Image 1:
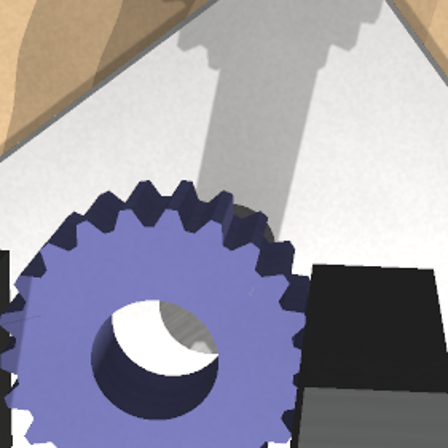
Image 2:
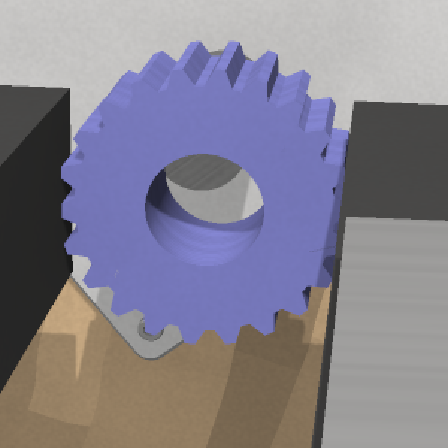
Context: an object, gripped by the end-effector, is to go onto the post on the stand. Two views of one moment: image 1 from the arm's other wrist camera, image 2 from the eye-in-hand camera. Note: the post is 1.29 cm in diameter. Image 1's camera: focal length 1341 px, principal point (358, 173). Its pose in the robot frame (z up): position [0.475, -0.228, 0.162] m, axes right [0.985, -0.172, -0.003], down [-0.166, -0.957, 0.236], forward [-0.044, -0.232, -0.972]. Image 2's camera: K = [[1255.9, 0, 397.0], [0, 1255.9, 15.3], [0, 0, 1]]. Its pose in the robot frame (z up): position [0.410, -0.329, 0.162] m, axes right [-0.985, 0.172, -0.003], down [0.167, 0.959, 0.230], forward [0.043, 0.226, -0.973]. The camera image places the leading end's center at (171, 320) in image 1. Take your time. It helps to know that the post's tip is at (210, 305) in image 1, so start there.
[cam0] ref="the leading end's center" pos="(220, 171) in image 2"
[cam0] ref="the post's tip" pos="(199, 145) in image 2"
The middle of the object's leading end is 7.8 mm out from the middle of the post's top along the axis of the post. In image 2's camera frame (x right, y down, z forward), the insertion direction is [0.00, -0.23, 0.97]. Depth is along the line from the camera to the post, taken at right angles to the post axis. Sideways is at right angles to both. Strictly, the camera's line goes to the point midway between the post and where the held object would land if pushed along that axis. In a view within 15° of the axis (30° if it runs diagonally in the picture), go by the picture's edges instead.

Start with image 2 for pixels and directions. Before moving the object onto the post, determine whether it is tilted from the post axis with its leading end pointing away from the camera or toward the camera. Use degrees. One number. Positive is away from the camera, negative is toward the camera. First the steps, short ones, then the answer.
If it were straight, the object would be seen about 22° from end-on
It's seen about 22° from end-on
Its rear end leans 22 - 22 = 0°
Answer: 0

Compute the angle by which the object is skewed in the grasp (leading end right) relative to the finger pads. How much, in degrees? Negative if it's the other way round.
0
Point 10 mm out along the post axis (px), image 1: (201, 333)
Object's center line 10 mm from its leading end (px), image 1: (158, 351)
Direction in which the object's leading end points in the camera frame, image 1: [0.00, -0.24, 0.97]
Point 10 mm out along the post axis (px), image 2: (187, 171)
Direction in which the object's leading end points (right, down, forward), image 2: [0.00, -0.23, 0.97]
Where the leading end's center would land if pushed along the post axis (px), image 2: (228, 151)
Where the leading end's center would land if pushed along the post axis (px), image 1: (180, 299)

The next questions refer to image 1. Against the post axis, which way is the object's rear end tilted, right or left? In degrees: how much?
0°
